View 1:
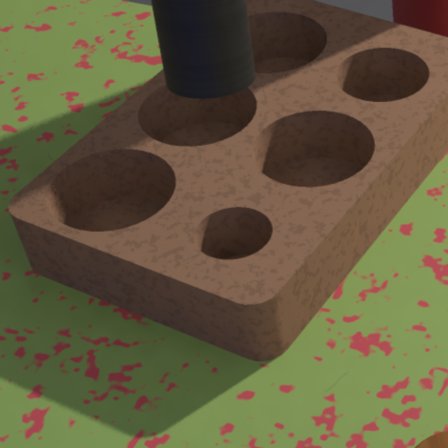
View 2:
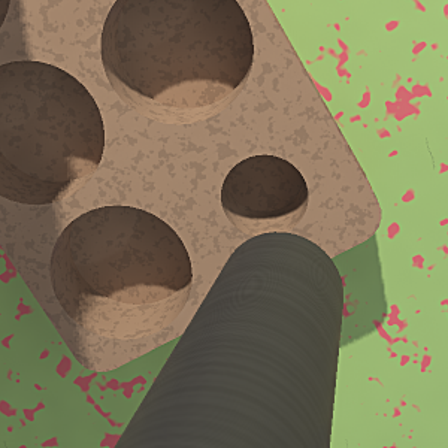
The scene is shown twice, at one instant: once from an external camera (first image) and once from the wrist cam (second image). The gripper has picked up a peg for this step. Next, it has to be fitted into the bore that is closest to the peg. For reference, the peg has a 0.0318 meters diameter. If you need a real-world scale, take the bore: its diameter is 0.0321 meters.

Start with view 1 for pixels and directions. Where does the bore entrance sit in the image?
[233, 232]
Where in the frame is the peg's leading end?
[210, 79]
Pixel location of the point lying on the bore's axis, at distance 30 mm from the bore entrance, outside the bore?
[221, 175]
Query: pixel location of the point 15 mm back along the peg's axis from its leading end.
[204, 39]
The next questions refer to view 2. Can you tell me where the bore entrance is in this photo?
[264, 196]
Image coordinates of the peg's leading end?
[281, 292]
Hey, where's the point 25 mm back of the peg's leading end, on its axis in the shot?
[266, 335]
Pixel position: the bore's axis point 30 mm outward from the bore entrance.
[264, 228]
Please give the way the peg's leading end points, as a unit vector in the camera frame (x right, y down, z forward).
[0.20, -0.09, 0.98]
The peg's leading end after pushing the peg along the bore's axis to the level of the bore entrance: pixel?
[276, 192]
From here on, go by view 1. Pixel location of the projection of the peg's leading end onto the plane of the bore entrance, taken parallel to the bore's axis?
[241, 237]
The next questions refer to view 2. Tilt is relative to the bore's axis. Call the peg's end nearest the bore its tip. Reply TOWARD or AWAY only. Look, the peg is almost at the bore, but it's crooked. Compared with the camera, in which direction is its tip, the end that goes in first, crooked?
AWAY
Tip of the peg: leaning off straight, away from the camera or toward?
Away
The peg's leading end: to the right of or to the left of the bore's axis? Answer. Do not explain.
Right
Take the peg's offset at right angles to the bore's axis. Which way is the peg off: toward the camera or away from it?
Toward the camera, 1.6 mm.
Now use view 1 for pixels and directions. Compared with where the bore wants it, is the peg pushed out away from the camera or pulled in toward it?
Pulled in
